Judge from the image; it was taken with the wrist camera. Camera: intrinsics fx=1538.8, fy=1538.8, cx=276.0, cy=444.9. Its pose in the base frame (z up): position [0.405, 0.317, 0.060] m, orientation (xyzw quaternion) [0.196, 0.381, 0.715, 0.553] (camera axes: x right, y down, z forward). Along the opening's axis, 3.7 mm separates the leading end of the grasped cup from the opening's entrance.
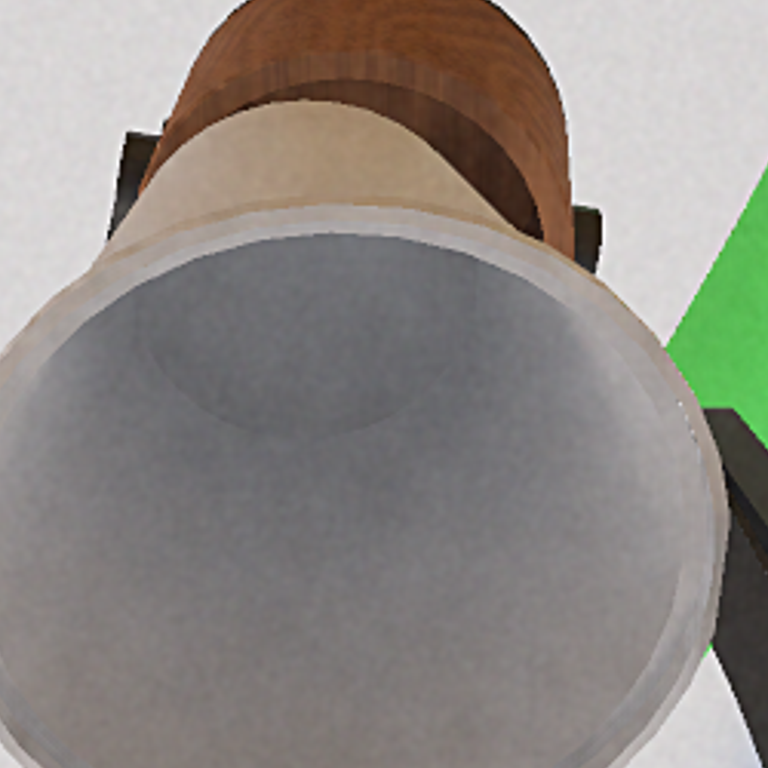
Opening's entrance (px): (350, 261)
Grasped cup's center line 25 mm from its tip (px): (314, 390)
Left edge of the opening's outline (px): (162, 223)
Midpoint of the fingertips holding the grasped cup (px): (319, 455)
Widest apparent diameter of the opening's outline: 384 px
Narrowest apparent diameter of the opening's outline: 337 px
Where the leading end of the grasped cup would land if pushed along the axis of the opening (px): (308, 262)
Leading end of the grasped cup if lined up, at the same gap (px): (346, 279)

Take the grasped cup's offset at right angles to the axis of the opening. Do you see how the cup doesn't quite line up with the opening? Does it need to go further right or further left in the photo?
It needs to go further right.

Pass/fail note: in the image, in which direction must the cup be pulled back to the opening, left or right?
Right

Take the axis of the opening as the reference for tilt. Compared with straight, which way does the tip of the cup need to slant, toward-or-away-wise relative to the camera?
Toward the camera

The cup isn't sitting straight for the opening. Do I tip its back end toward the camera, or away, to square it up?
Away

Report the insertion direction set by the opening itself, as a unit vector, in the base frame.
[0.90, 0.44, 0.05]

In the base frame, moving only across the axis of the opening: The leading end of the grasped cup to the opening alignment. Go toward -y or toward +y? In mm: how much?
3.7 mm +y

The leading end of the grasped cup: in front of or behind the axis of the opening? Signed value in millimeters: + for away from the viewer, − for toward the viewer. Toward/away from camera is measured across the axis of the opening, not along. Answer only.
1.1

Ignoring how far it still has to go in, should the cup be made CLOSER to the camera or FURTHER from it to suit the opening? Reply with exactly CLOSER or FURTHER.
CLOSER

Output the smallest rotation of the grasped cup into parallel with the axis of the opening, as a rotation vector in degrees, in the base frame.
[-4, 8, 7]

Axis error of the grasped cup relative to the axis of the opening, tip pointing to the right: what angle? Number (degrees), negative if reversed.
-7

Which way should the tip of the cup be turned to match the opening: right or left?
Right
